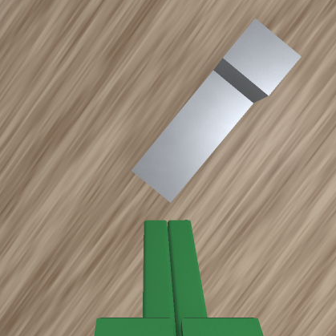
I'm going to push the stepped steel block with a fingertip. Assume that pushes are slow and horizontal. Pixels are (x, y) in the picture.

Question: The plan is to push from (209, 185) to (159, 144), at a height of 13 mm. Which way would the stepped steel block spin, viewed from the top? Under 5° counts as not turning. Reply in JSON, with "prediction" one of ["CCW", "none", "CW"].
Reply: {"prediction": "CW"}
